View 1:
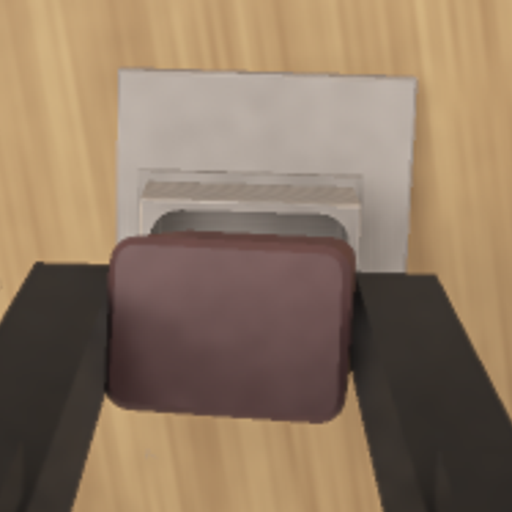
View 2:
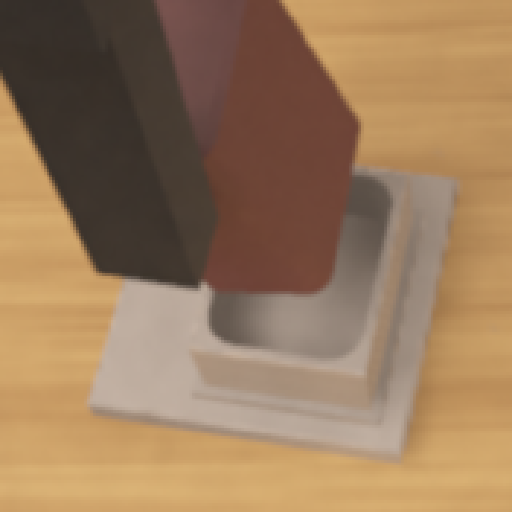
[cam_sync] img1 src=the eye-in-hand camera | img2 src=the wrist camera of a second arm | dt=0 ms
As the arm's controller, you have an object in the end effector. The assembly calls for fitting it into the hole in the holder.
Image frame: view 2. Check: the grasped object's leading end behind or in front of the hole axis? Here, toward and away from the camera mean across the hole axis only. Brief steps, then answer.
View 2: leading end at (284, 204), hole at (301, 258)
View 1: leading end at (259, 301), hole at (248, 283)
Let g be the gap along the axis, d the offset away from view 2's camera, and s the offset to the right in view 2
s ≈ -0.7 mm
In view 2 it looks 9.6 mm out along the axis: 0.52 g + 0.85 d = 9.6
In view 1 it looks 2.0 mm across the axis (right is positive): 0.93 d + 0.37 s = 2.0
Solving: g = 14.5 mm, d = 2.4 mm
=> Behind

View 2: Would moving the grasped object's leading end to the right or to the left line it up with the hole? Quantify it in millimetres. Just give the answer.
0.7 mm right

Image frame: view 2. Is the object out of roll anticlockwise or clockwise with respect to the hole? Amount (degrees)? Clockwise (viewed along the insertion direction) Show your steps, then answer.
Across its leading end, its midline runs from (267, 289) to (301, 121)
Matched to the hole, that would run from (267, 289) to (301, 121)
So it's rolled about 0°
=> 0°

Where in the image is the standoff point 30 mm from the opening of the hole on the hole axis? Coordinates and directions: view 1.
(248, 341)

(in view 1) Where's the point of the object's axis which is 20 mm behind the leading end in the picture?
(246, 311)

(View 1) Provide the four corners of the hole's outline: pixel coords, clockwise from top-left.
(149, 208), (351, 214), (344, 357), (147, 351)

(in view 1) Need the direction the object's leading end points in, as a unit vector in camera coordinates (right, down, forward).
[0.12, 0.08, 0.99]

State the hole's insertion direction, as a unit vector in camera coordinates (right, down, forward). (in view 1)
[0.01, -0.18, 0.98]

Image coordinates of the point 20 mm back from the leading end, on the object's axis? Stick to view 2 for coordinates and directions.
(235, 145)

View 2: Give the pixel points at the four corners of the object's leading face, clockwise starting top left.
(245, 122), (359, 120), (326, 291), (210, 288)

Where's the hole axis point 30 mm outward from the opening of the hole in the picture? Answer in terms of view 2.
(278, 162)

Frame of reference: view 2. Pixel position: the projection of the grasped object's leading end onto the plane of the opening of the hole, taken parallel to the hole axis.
(295, 248)

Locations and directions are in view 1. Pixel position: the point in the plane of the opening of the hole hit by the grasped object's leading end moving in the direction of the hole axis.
(258, 276)
